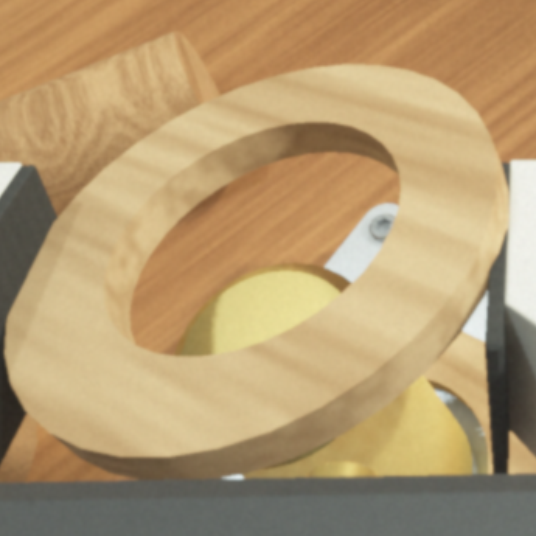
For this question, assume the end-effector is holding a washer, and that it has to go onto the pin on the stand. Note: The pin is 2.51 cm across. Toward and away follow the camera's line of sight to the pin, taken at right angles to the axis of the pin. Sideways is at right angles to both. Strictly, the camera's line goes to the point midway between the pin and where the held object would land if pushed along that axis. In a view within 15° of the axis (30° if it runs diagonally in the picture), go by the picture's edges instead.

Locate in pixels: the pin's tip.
(268, 354)

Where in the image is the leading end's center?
(273, 257)

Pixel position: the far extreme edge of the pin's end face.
(215, 299)

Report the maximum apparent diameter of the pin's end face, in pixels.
194 px

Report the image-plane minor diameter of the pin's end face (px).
159 px

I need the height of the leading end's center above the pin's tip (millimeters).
13.1 mm

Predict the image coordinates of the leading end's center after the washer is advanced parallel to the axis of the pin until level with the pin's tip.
(315, 304)

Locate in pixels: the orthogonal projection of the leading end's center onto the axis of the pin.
(220, 311)

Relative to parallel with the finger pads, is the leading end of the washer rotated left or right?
right

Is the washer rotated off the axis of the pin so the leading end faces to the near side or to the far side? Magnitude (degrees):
near side, 16 deg

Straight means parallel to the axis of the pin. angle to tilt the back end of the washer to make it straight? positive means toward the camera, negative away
+16°

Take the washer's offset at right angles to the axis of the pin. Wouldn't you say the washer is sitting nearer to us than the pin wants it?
No

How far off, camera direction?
0.7 mm too far from the camera.

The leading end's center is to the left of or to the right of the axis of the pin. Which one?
right

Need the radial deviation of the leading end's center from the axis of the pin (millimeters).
7.6 mm
